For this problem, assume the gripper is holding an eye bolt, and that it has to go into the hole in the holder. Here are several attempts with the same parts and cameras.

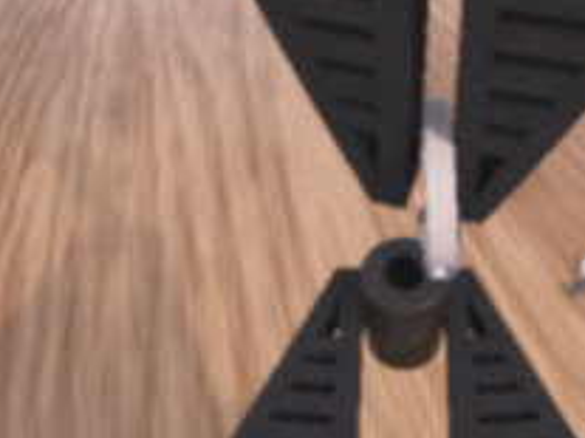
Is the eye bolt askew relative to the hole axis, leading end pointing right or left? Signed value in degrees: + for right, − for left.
+3

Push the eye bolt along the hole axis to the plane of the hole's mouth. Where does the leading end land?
(439, 277)

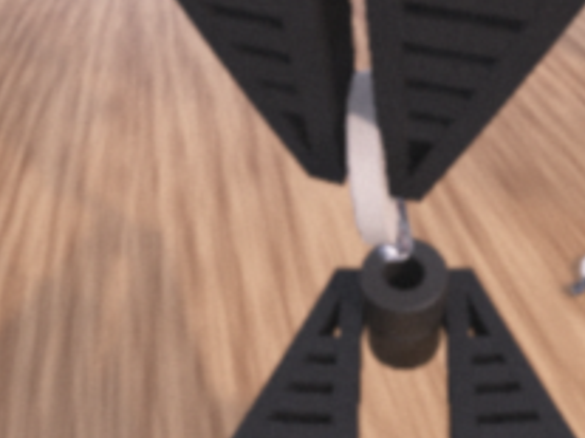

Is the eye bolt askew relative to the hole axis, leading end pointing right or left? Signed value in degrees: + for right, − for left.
+6

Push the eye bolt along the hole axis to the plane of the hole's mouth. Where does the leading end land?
(394, 269)

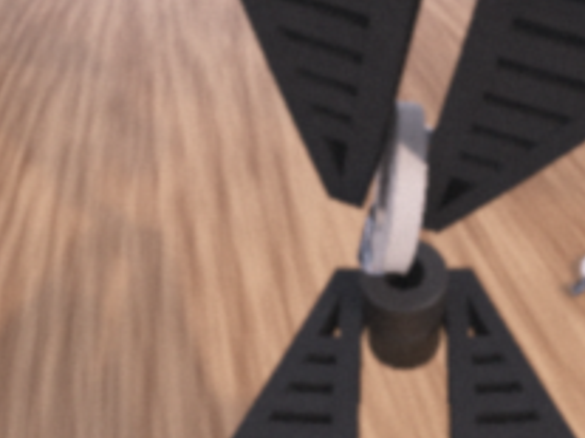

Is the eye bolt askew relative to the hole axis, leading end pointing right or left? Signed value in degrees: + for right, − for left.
-9

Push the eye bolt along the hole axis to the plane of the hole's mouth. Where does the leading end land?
(375, 268)

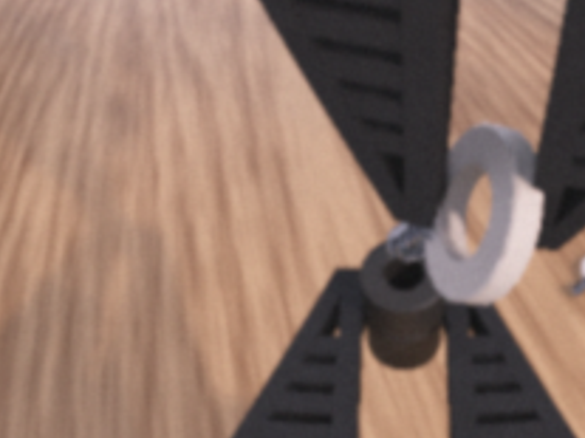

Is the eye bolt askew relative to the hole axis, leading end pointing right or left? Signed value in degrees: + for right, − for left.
-25

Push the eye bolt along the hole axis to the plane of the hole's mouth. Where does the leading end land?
(403, 271)

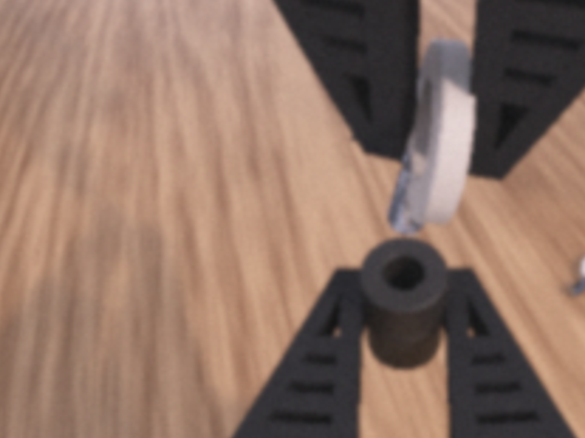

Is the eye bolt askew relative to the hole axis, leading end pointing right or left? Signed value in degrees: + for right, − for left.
-10

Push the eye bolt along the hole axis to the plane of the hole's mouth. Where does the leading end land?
(405, 264)

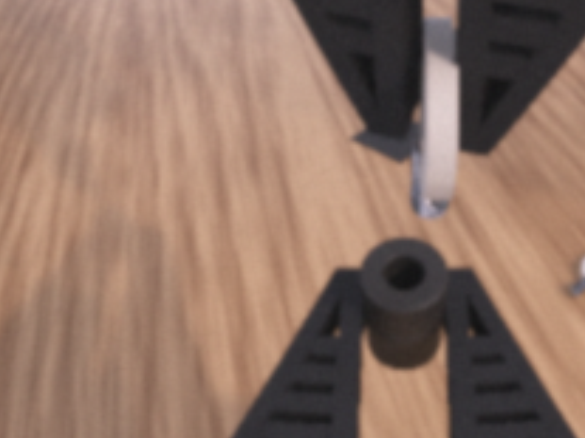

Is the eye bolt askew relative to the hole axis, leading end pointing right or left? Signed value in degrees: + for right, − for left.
-1

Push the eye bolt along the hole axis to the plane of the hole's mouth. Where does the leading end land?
(427, 251)

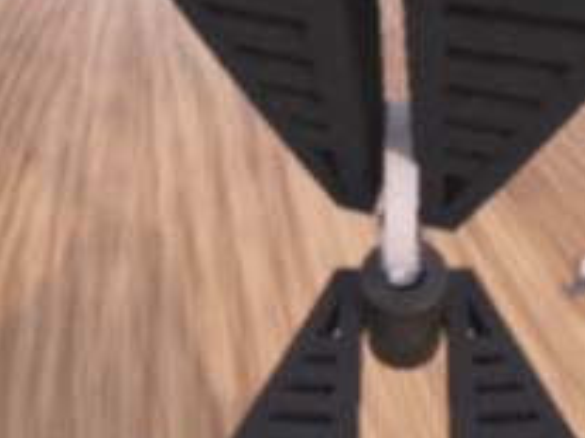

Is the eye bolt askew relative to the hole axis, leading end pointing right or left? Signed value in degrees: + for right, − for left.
0

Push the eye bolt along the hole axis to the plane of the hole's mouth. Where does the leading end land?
(400, 285)

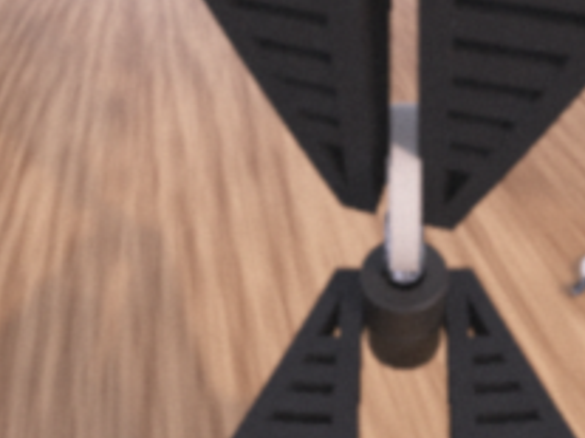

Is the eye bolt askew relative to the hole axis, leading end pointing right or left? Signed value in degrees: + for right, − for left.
0

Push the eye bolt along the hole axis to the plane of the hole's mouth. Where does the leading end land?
(404, 272)
